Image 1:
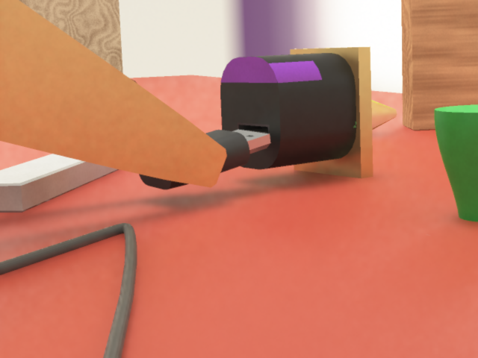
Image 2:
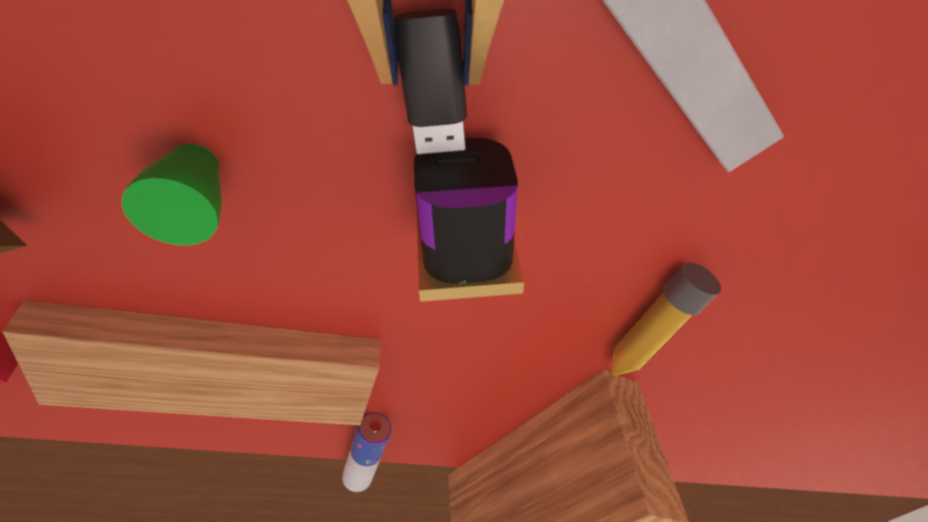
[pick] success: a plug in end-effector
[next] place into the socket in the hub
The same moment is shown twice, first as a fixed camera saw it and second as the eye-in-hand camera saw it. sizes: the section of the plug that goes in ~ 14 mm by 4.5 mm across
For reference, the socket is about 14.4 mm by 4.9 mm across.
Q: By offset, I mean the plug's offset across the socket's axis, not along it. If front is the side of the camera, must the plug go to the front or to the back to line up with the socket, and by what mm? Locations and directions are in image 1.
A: To the back, 4.3 mm.

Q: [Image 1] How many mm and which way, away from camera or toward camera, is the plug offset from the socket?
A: 4.3 mm toward the camera.

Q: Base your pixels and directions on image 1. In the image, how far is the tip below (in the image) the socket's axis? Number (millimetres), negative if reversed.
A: 1.5

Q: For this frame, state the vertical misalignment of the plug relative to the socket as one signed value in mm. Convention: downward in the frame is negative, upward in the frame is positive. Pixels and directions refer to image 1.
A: -1.5 mm

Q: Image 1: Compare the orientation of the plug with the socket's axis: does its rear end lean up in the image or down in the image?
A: Down

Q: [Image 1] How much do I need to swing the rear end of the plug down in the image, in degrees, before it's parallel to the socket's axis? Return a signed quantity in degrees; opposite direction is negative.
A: -9
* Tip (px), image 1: (255,138)
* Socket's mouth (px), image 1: (253,133)
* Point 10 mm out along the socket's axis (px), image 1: (226,136)
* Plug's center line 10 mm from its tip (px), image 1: (229,147)
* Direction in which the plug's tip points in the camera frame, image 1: [0.76, -0.27, 0.59]
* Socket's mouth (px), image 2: (457,158)
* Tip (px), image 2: (441,149)
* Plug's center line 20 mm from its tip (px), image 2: (433,80)
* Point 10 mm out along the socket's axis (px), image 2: (455,128)
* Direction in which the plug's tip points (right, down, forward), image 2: [0.08, 0.80, 0.60]
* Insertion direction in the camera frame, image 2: [0.02, 0.70, 0.71]
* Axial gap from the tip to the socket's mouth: 2.8 mm
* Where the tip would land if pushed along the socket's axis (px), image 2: (441,157)
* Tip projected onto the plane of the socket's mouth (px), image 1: (262,138)
